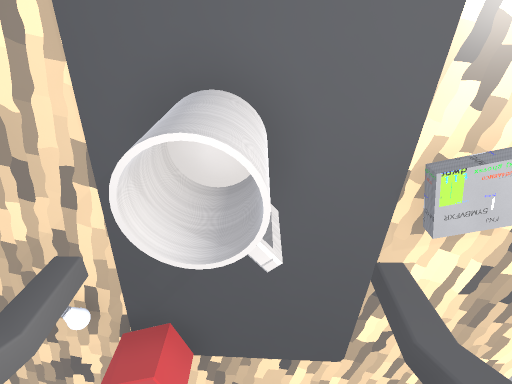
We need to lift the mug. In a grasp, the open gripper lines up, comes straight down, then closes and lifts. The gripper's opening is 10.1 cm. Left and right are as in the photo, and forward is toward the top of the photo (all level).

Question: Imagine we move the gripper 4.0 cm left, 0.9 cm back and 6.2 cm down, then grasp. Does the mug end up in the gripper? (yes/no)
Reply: no

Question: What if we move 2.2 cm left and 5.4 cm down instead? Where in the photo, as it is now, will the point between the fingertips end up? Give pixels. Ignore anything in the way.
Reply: (195, 192)

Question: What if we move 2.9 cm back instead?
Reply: (231, 323)

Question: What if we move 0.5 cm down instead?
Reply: (230, 259)

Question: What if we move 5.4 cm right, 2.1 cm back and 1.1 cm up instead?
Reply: (382, 338)
